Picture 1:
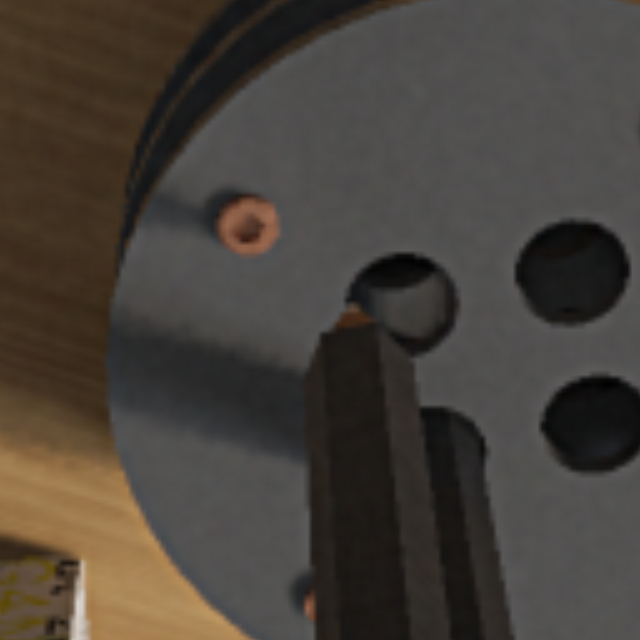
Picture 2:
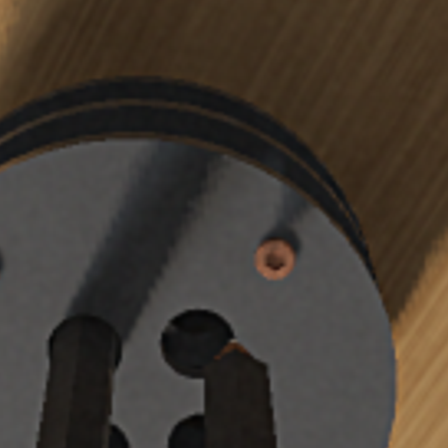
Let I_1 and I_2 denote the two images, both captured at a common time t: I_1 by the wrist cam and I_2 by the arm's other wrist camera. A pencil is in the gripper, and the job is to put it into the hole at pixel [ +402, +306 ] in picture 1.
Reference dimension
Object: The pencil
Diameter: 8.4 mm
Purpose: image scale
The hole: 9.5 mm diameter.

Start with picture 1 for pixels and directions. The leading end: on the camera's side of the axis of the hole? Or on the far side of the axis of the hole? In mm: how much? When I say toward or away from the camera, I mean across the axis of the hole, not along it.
Camera's side, 4 mm
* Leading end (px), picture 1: (352, 309)
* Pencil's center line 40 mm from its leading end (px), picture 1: (373, 547)
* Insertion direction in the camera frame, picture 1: [-0.01, -0.51, 0.86]
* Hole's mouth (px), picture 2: (198, 344)
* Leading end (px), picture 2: (233, 342)
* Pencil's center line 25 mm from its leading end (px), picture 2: (239, 433)
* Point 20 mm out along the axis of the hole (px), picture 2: (199, 411)
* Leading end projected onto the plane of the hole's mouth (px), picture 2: (231, 315)
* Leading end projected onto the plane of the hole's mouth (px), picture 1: (349, 267)
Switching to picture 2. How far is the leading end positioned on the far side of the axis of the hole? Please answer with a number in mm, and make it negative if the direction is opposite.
-4
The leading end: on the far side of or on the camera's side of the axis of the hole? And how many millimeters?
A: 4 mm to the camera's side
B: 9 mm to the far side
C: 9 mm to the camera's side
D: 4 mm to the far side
A
